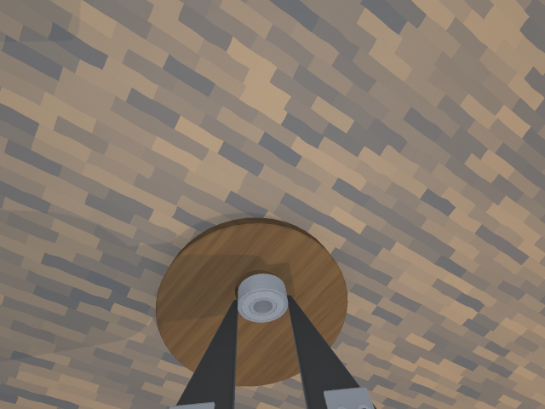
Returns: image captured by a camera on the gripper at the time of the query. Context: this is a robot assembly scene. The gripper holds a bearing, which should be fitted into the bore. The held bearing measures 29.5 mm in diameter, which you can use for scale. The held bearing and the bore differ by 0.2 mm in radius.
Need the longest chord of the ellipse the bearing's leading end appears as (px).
47

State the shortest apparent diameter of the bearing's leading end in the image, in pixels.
33

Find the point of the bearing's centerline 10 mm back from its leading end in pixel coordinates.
[262, 305]

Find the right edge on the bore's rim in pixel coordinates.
[280, 287]

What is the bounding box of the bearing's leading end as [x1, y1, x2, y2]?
[238, 273, 285, 306]

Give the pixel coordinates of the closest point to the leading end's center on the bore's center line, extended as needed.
[258, 295]

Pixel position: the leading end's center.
[261, 291]

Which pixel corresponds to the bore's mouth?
[258, 290]

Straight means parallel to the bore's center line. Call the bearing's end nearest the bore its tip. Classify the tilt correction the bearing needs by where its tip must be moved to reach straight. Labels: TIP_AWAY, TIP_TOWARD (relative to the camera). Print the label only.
TIP_AWAY

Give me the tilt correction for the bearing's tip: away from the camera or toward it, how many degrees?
Away from the camera, 13.5°

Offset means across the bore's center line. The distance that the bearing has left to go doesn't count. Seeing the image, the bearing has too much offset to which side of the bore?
The right

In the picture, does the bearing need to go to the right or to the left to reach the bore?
It needs to go to the left.

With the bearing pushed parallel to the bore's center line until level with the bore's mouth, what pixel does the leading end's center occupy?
[261, 286]

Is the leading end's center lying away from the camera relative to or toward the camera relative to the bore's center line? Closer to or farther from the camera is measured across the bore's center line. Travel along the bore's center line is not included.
toward

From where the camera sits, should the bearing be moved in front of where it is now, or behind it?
behind

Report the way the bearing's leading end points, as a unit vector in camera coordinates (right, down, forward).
[-0.06, -0.48, 0.88]

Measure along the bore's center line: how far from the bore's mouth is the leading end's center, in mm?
4.5 mm
